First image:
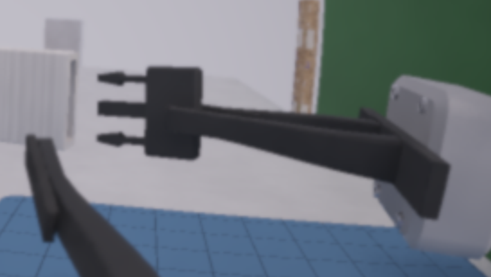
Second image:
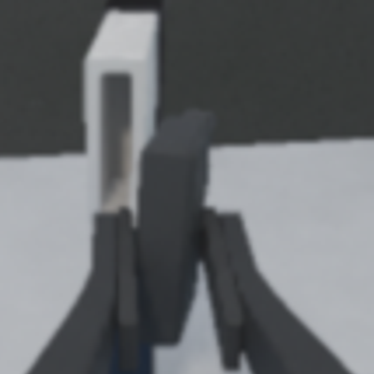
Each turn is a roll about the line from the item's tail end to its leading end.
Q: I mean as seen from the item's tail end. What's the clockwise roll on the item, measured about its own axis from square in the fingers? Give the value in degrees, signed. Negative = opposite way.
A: 3
